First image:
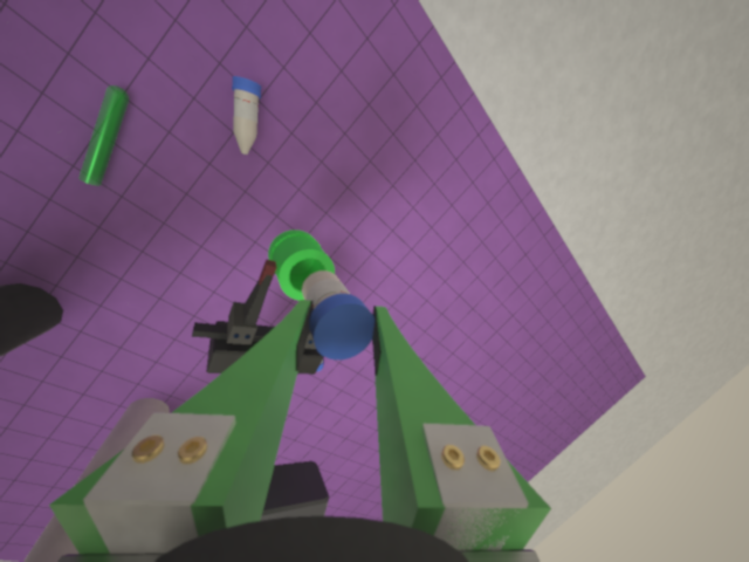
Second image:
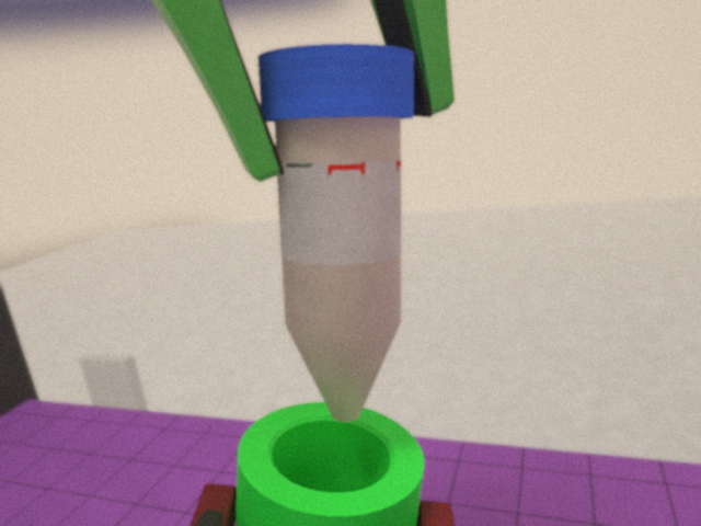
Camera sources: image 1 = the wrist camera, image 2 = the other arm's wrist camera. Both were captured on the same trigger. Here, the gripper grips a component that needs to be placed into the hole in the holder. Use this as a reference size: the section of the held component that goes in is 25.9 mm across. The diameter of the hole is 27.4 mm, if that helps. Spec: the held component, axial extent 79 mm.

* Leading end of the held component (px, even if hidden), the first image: (315, 277)
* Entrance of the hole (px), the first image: (308, 276)
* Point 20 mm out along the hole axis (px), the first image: (315, 287)
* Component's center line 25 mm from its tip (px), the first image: (322, 290)
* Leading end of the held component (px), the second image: (345, 415)
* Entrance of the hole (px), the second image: (331, 449)
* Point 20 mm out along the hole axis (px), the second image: (338, 371)
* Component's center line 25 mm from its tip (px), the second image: (343, 312)
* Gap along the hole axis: 7.5 mm
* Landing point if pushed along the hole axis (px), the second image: (343, 443)
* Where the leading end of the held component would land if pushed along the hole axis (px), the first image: (312, 273)
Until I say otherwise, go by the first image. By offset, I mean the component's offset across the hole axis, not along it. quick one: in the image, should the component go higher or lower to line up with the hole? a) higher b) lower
b
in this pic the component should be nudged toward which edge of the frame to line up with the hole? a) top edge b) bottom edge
b
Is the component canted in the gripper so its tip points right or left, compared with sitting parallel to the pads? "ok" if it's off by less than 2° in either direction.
Left
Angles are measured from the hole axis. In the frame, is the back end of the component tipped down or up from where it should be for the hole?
up
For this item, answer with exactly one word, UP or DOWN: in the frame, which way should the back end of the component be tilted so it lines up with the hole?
DOWN
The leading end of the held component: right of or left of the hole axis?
Right
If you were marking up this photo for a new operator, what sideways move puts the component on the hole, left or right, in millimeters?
Left, 3.7 mm
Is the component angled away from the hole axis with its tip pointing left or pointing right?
Right
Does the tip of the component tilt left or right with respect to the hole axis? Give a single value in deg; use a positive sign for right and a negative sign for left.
4
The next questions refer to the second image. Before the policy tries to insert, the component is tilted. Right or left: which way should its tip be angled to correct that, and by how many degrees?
Left, 6 degrees
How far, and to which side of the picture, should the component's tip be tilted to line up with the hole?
6° to the left
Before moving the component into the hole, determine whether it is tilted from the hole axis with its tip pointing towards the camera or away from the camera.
Towards
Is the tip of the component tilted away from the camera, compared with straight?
No
